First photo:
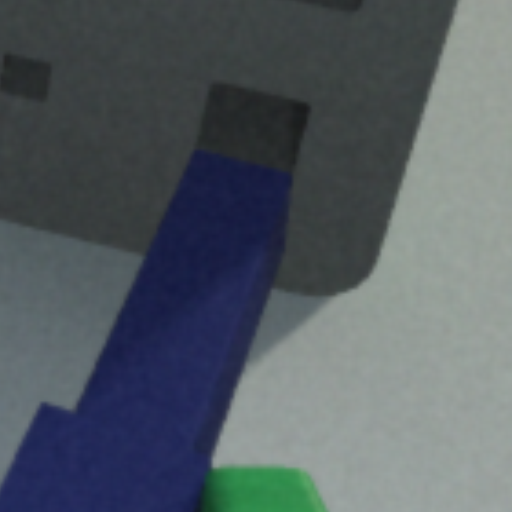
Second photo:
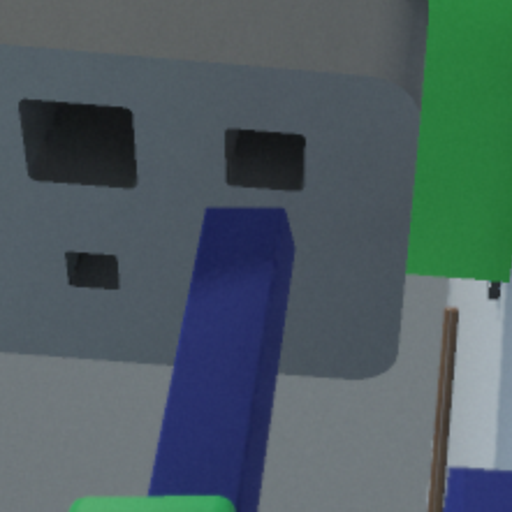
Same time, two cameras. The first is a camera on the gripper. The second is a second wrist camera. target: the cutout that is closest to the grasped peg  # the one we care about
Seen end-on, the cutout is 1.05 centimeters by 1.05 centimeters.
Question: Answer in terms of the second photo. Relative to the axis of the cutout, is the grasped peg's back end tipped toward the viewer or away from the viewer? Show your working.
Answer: Leading end at (251,229)
30 mm back along its center line: (210,465)
If it were straight, that would be at (206,438)
The difference has a component of 30.7 px away from the viewer
At about 5.51 px/mm, that's 30.7 / 5.51 = 5.6 mm
Its back end leans asin(5.6 / 30) = 11° that way, so its leading end points toward the viewer
Answer: Away

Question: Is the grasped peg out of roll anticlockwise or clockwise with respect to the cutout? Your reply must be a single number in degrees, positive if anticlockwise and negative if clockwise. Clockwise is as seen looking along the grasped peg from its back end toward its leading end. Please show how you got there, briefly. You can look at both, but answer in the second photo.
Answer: Across its leading end, its midline runs from (211,229) to (290,229)
Matched to the cutout, that would run from (211,226) to (291,232)
So it's rolled about 7° anticlockwise
Answer: 7

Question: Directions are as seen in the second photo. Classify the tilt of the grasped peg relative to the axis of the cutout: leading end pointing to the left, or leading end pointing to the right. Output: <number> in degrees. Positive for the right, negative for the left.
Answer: -2
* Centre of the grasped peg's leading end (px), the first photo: (238,201)
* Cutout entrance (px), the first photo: (251,131)
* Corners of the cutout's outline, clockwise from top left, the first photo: (211,80), (312,103), (290,182), (192,158)
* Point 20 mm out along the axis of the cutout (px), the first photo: (241,260)
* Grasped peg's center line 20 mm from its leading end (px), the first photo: (185,335)
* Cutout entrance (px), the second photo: (265,160)
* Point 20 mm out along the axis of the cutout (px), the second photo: (239,277)
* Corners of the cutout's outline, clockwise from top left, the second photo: (224,127), (305,134), (303,192), (225,185)
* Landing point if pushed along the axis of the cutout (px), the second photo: (265,164)
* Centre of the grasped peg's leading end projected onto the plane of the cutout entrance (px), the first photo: (244,130)

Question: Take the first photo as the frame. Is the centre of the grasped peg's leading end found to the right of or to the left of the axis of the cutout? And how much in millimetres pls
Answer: 0.7 mm left

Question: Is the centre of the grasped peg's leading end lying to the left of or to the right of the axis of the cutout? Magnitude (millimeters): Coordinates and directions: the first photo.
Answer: 0.7 mm left
